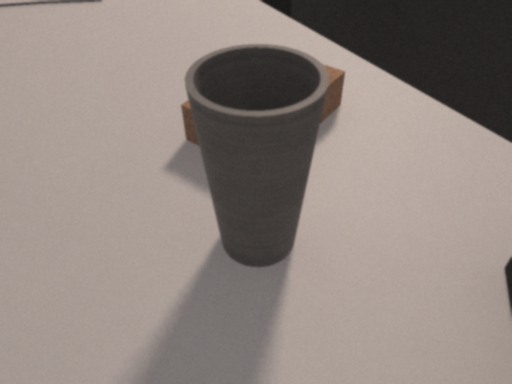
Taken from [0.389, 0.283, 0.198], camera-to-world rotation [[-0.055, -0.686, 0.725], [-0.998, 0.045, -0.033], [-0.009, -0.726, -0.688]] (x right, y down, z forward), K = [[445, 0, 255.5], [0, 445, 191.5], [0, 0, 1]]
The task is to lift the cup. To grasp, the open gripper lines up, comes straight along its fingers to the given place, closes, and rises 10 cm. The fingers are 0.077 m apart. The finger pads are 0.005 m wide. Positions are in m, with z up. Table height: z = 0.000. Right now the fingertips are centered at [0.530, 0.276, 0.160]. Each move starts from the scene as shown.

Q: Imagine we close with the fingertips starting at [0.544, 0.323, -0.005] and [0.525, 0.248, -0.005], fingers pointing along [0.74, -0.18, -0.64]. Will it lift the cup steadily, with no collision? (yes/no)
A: no

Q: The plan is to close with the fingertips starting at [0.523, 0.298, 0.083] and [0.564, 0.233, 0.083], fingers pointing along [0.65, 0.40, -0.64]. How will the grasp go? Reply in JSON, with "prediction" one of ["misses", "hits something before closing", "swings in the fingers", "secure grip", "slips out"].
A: {"prediction": "slips out"}

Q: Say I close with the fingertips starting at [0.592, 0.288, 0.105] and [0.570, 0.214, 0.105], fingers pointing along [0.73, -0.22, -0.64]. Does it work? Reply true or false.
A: false

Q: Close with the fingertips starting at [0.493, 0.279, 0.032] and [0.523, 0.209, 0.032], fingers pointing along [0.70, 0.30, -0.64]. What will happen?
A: The fingers miss it, and close on air.

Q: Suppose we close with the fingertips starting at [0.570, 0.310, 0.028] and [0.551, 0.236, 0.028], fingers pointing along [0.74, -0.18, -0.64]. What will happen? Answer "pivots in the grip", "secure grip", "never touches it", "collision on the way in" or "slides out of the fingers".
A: secure grip

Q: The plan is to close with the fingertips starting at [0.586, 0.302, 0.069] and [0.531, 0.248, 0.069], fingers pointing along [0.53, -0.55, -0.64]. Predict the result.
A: It's held firmly, and lifts cleanly.

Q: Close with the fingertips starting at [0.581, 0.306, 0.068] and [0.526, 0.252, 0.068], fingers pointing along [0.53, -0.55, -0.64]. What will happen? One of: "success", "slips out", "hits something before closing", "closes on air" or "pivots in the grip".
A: success

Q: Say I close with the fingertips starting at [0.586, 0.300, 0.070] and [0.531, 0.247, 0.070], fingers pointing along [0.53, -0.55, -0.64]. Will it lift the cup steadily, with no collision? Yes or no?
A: Yes
